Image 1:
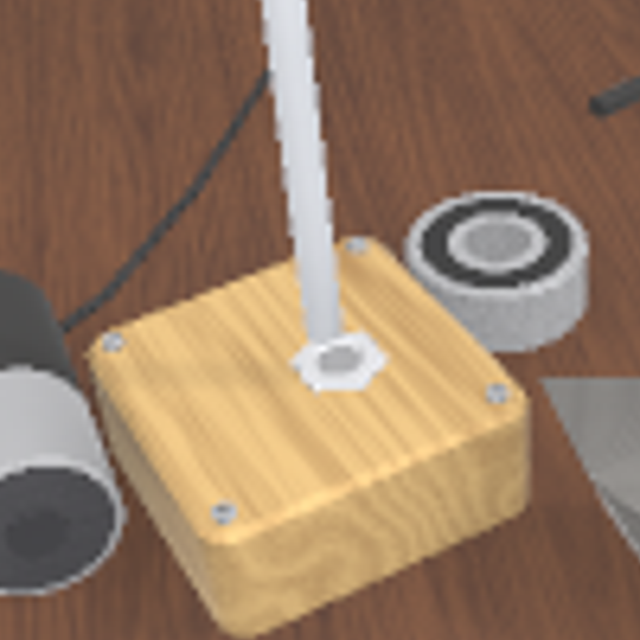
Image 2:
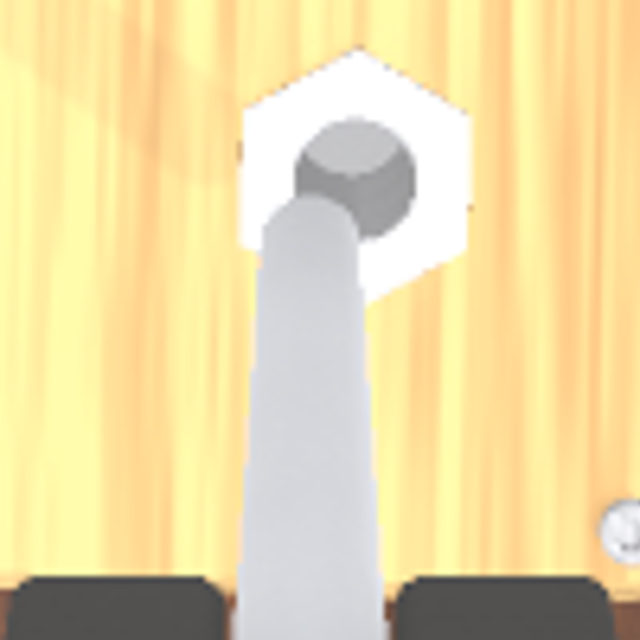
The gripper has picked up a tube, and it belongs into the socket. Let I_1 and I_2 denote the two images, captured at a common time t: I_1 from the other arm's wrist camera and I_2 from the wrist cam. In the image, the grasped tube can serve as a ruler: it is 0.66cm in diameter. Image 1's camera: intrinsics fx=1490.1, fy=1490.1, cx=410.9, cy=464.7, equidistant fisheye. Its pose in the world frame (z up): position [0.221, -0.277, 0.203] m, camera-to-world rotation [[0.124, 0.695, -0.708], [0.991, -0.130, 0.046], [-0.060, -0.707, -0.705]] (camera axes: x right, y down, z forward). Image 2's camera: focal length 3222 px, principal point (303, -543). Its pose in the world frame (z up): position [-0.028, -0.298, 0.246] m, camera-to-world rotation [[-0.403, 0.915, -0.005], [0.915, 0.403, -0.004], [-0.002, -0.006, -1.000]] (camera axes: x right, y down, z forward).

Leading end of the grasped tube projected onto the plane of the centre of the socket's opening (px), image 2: (309, 214)
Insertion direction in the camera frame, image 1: [0.06, 0.71, 0.70]
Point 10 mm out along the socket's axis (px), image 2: (357, 215)
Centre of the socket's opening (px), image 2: (355, 182)
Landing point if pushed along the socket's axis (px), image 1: (329, 370)
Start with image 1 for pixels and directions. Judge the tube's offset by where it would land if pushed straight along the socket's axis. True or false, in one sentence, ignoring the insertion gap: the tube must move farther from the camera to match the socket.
True, it must move farther from the camera.
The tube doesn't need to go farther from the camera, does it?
Yes, it does.
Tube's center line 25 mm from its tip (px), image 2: (309, 349)
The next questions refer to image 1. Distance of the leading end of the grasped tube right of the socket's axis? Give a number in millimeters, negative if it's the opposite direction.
-1.9
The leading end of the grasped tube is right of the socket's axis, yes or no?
No
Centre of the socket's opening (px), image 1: (338, 357)
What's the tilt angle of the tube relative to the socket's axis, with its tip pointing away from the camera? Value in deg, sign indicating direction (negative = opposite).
0
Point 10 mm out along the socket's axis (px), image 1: (333, 315)
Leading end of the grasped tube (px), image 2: (309, 245)
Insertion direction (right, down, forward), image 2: [0.00, 0.01, 1.00]
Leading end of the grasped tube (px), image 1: (324, 332)
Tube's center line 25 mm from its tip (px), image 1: (310, 217)
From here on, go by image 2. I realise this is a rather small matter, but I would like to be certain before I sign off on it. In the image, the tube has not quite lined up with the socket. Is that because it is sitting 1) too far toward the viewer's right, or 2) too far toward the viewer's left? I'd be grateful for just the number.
2
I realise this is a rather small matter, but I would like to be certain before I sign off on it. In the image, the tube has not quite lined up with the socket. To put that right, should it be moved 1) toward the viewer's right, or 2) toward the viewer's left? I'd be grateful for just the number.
1
